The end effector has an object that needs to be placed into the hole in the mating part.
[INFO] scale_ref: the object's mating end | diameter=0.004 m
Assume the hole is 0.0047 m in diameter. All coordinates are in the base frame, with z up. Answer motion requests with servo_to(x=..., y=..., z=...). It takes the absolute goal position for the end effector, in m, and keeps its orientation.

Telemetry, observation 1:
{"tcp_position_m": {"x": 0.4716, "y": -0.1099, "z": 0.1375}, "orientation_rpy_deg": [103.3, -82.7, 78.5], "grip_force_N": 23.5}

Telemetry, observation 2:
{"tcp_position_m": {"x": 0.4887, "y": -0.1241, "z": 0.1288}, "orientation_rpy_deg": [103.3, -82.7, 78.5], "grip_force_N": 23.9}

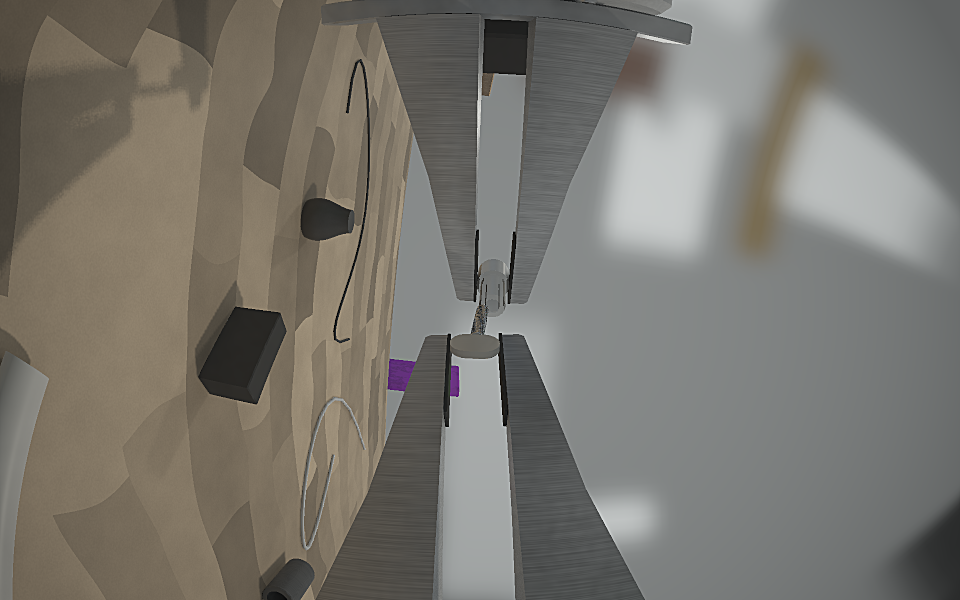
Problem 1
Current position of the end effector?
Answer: {"x": 0.4887, "y": -0.1241, "z": 0.1288}
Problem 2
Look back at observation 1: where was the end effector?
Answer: {"x": 0.4716, "y": -0.1099, "z": 0.1375}
